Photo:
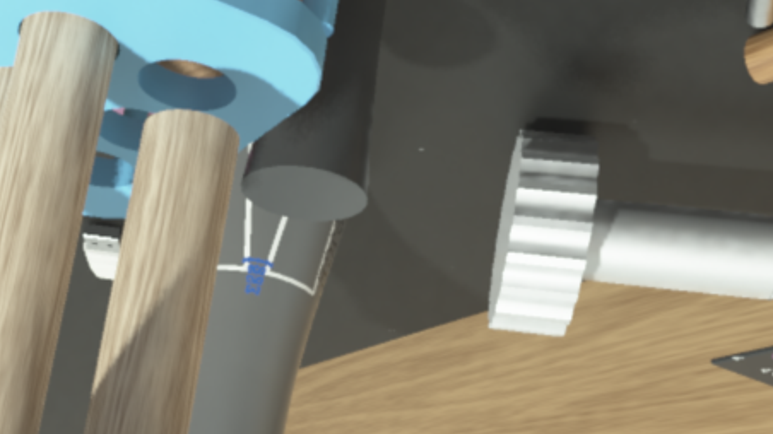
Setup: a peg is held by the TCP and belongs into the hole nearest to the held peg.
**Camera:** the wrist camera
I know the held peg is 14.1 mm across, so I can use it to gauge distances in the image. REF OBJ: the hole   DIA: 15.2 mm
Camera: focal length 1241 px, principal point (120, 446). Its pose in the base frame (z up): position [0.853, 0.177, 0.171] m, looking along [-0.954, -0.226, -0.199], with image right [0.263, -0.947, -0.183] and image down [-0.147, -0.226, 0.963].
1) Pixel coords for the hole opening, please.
(186, 85)
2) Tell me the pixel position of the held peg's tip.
(191, 134)
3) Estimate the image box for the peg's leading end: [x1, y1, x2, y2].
[144, 109, 239, 157]
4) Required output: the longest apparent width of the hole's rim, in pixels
101 px
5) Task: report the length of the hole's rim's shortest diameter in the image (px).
49 px
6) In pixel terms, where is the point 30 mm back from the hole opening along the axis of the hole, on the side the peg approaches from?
(151, 272)
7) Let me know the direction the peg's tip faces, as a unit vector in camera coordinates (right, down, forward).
[0.18, -0.96, 0.22]
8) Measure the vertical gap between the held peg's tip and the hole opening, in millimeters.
9.9 mm
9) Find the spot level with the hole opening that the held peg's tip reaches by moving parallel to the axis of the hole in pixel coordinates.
(203, 72)
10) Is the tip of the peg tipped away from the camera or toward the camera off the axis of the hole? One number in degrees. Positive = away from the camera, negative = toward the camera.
1
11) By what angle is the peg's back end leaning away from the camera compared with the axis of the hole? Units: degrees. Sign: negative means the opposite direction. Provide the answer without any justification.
-1
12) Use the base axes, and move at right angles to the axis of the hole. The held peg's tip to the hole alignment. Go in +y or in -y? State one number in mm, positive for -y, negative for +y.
-0.9
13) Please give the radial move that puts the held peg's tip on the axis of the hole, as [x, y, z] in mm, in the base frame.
[-5.2, 0.9, 0.0]
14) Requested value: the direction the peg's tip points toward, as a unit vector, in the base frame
[-0.02, 0.00, -1.00]
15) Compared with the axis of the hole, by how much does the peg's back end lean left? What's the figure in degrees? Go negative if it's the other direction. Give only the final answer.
0
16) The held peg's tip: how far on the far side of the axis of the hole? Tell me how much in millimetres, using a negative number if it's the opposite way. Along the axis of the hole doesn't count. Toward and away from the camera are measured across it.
-4.9
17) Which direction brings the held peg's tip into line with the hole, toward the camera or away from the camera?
Away
